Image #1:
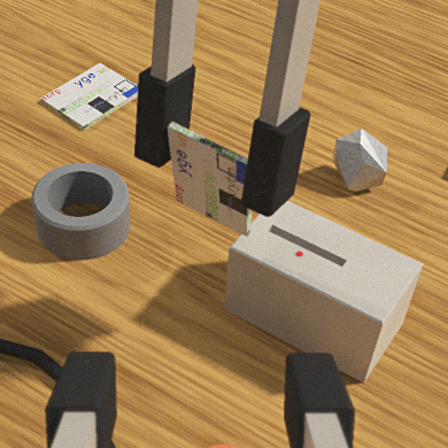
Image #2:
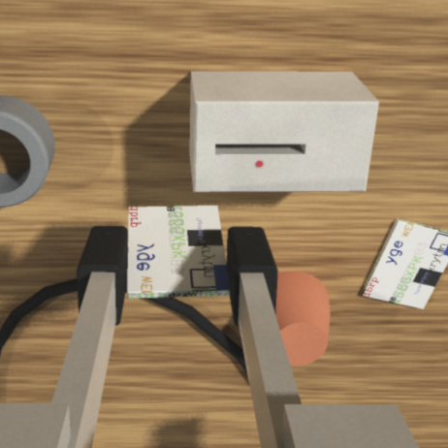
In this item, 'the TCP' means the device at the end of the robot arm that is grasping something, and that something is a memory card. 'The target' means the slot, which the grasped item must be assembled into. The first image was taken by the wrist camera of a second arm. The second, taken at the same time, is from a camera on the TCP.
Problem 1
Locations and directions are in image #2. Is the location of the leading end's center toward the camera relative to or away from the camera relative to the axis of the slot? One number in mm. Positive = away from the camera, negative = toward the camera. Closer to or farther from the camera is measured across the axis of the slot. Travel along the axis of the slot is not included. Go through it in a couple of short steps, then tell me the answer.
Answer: Image #2: leading end at [173, 208], slot at [260, 149]
Image #1: leading end at [213, 216], slot at [306, 245]
Let g be the gap along the axis, d the offset away from image #2's camera, and s the offset to the right in image #2
s ≈ -26.3 mm
In image #2 it looks 7.5 mm out along the axis: 0.41 g + 0.9 d + 0.16 s = 7.5
In image #1 it looks 3.4 mm out along the axis: 0.69 g - 0.71 d - 0.13 s = 3.4
Solving: g = 9.1 mm, d = 8.9 mm
=> +8.9
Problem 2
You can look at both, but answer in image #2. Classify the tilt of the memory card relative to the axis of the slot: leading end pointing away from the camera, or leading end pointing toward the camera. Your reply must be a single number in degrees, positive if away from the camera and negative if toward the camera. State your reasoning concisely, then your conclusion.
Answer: Leading end at [173, 208]
30 mm back along its center line: [178, 288]
If it were straight, that would be at [175, 269]
The difference has a component of 20.0 px away from the camera
At about 3.59 px/mm, that's 20.0 / 3.59 = 5.6 mm
Its rear end leans asin(5.6 / 30) = 11° that way, so its leading end points toward the camera
=> -11
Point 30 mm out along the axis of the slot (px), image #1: [321, 167]
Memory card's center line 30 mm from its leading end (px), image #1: [209, 147]
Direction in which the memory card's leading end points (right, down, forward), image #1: [0.04, 0.48, 0.87]
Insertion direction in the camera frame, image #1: [-0.04, 0.63, 0.78]
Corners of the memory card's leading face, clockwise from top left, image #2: [128, 206], [217, 204], [216, 210], [129, 212]
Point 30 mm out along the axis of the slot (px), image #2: [277, 198]
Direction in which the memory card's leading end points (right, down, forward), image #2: [-0.05, -0.61, 0.79]
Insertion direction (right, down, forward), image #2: [-0.03, -0.45, 0.89]
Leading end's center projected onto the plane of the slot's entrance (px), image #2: [172, 193]
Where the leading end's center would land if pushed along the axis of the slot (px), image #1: [211, 238]
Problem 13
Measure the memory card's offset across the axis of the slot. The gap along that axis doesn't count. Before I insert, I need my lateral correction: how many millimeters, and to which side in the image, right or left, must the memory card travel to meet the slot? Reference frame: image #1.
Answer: 27.7 mm, right
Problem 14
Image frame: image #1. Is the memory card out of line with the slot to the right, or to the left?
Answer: left
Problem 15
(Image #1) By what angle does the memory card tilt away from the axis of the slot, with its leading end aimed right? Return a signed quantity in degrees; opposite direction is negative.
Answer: +3
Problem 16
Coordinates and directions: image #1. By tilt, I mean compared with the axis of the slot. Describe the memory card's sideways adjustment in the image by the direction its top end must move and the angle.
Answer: Right, 3°
